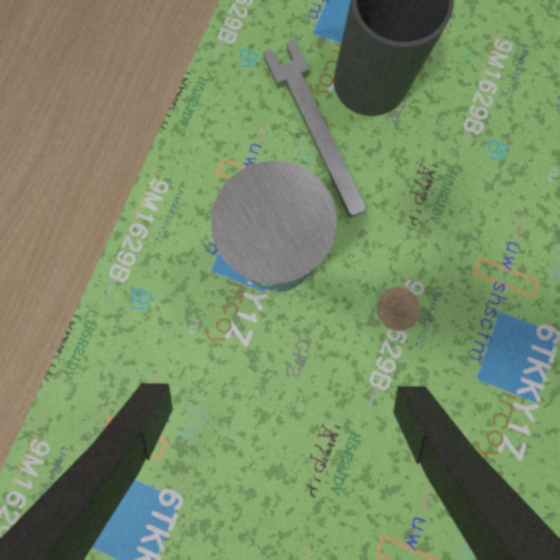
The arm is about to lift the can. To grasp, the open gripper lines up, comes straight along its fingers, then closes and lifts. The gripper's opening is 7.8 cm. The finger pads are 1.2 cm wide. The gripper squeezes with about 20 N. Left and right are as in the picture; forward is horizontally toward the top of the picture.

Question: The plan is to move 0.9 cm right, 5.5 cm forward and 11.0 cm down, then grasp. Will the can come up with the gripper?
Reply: No.

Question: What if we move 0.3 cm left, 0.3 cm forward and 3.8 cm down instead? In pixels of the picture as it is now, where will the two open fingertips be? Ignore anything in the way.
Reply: (195, 365) and (358, 367)

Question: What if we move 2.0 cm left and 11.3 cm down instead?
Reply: (203, 348) and (308, 349)
